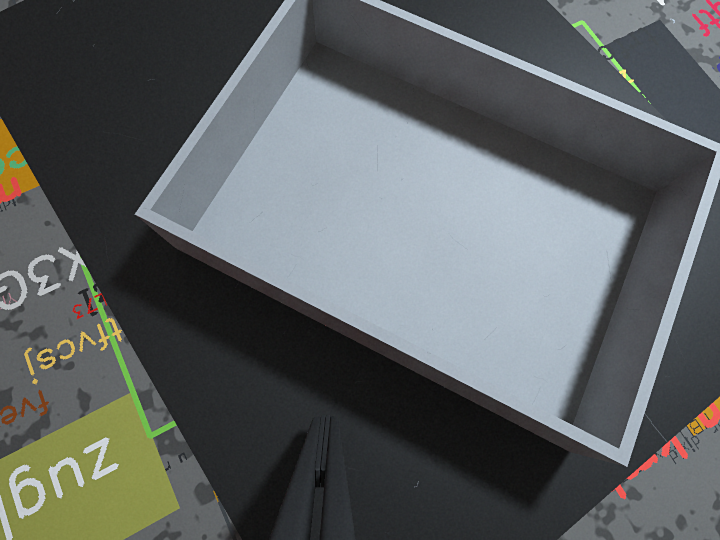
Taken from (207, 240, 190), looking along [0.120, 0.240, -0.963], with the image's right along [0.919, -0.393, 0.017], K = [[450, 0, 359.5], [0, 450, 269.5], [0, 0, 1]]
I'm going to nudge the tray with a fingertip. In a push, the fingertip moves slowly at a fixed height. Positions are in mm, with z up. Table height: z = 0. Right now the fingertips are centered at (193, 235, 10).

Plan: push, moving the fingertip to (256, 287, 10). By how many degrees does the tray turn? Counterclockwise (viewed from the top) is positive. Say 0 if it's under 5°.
0

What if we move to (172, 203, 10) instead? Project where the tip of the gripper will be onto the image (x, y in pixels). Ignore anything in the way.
(303, 535)

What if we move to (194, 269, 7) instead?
(296, 341)
